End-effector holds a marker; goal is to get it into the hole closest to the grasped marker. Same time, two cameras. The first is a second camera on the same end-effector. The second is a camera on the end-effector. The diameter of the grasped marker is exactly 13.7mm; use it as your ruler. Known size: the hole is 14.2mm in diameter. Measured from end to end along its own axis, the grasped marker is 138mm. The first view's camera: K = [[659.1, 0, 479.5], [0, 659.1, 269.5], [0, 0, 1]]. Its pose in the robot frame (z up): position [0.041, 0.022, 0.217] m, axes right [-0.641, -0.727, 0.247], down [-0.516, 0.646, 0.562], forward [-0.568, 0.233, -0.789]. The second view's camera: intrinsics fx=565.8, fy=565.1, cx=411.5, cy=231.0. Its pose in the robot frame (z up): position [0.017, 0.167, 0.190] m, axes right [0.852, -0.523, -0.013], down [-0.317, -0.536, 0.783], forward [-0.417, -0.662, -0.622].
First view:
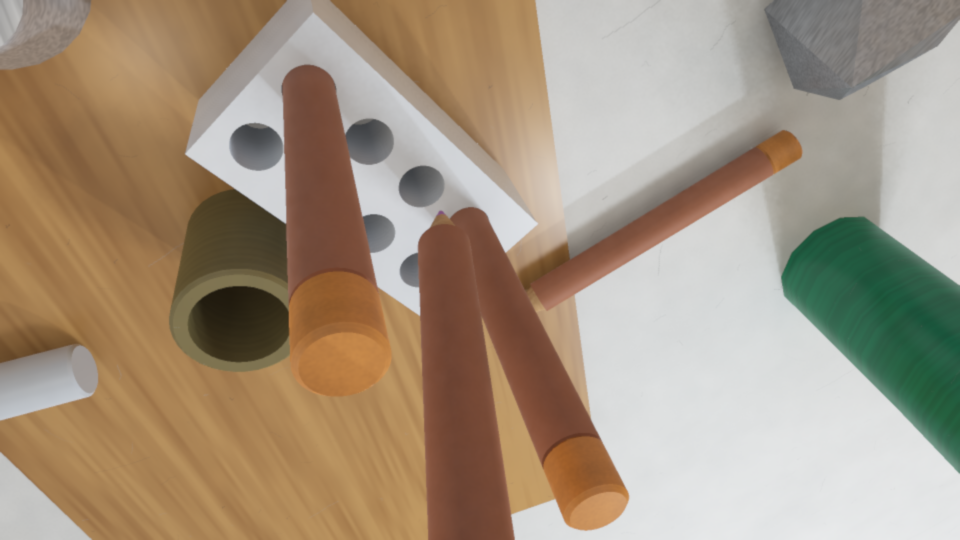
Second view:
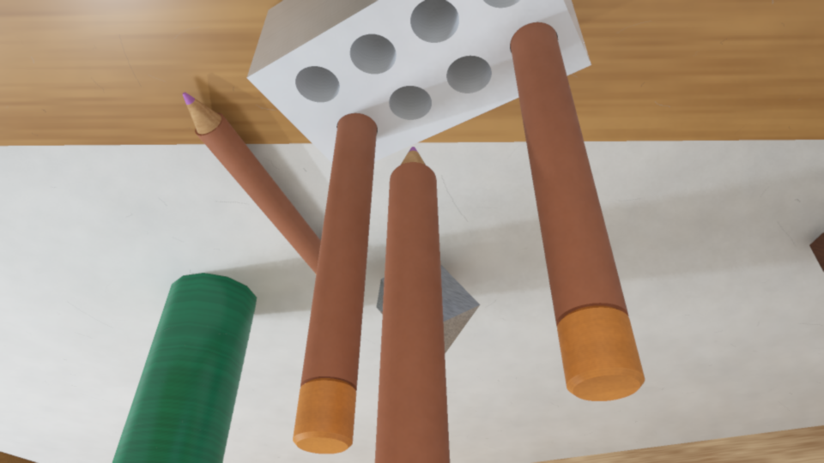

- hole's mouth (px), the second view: (410, 103)
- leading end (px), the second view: (413, 148)
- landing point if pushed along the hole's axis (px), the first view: (428, 181)
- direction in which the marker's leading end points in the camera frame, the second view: [0.00, -0.68, 0.73]
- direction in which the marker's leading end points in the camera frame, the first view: [-0.10, -0.59, 0.80]
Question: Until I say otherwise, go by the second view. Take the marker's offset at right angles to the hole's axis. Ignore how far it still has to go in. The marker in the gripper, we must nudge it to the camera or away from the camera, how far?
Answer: To the camera, 2.3 mm.
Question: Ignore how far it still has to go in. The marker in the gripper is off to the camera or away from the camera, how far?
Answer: Away from the camera, 2.3 mm.
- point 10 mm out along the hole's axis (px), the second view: (409, 123)
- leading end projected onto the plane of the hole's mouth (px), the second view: (413, 108)
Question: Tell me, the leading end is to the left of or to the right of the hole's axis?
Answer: right
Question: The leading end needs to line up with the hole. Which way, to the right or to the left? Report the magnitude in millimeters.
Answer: left, 1.2 mm
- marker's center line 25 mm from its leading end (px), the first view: (445, 264)
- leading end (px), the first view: (440, 212)
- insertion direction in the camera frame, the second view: [0.01, -0.78, 0.62]
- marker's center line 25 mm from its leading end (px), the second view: (413, 199)
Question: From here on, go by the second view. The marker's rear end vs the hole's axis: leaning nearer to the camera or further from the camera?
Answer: nearer
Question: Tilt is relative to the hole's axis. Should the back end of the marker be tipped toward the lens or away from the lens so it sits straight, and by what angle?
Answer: Away from the lens, 9°
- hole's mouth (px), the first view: (421, 186)
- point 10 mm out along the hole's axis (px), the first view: (427, 202)
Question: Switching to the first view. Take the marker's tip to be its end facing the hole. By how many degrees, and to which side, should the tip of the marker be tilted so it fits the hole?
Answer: 9° to the left
